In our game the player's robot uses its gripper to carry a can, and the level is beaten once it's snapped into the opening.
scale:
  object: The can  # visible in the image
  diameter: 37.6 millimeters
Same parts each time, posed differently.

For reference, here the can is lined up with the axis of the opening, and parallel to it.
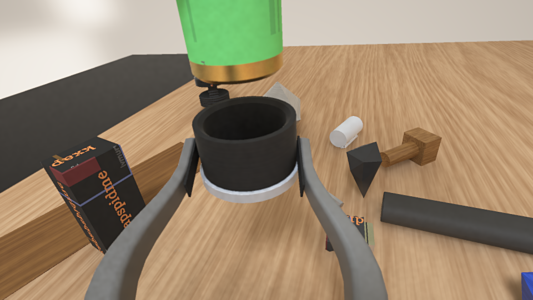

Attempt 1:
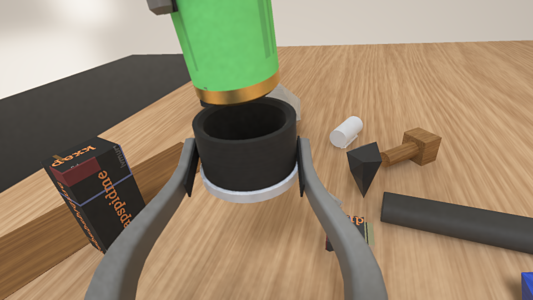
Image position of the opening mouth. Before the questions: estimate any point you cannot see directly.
(244, 116)
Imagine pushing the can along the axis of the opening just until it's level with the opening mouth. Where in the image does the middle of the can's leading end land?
(242, 112)
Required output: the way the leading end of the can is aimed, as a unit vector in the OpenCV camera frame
[0.14, 0.79, 0.60]

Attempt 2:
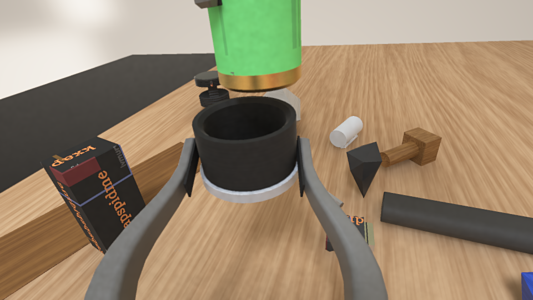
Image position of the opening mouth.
(244, 116)
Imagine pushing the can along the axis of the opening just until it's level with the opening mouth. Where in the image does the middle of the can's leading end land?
(262, 106)
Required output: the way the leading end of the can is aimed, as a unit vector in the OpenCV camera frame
[0.08, 0.87, 0.48]

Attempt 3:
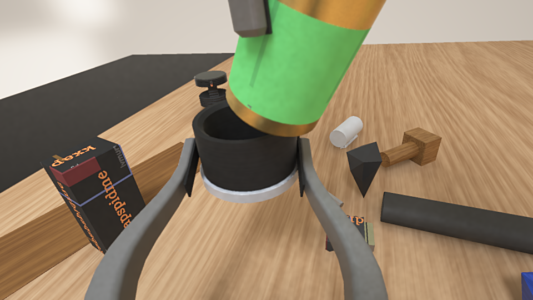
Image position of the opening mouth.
(244, 116)
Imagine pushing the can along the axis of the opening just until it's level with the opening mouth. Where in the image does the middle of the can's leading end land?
(273, 128)
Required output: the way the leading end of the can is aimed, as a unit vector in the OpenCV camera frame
[-0.30, 0.69, 0.66]

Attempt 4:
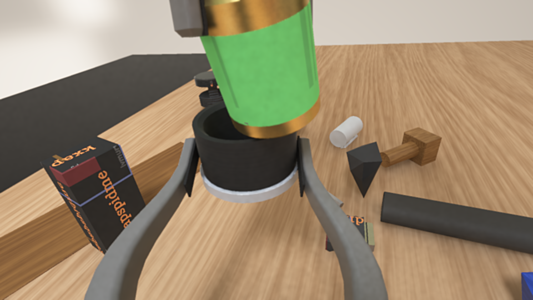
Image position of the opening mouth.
(244, 116)
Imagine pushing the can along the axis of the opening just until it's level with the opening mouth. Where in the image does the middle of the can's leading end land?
(276, 121)
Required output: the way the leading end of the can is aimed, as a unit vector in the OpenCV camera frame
[0.22, 0.72, 0.66]

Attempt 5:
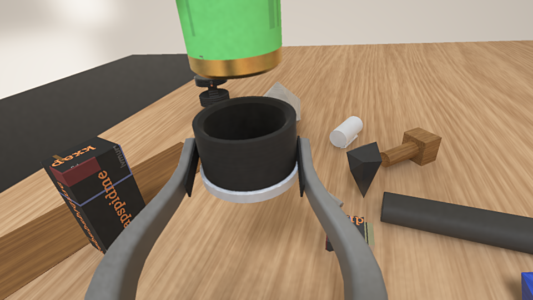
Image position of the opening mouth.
(244, 116)
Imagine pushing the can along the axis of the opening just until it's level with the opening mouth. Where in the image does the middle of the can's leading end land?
(243, 115)
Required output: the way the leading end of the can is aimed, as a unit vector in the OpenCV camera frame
[0.07, 0.83, 0.55]

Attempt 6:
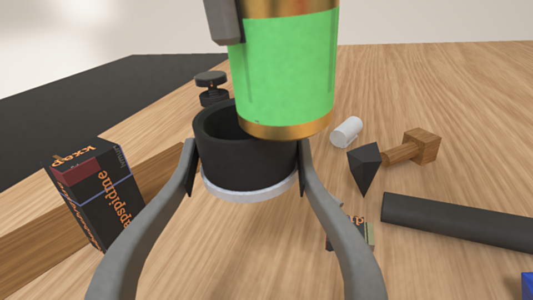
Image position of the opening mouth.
(244, 116)
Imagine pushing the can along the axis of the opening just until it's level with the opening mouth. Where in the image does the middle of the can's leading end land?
(285, 127)
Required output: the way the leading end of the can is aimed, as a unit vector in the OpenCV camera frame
[0.08, 0.83, 0.56]

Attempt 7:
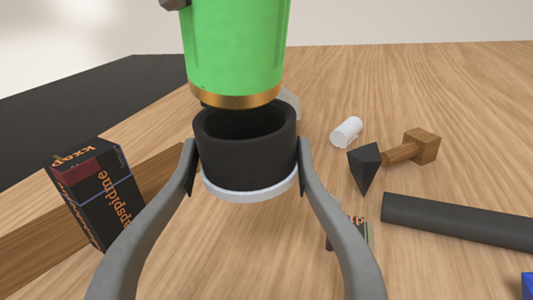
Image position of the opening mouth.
(244, 116)
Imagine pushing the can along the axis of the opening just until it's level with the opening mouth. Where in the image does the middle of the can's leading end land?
(240, 119)
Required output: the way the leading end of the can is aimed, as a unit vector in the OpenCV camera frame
[-0.07, 0.74, 0.67]
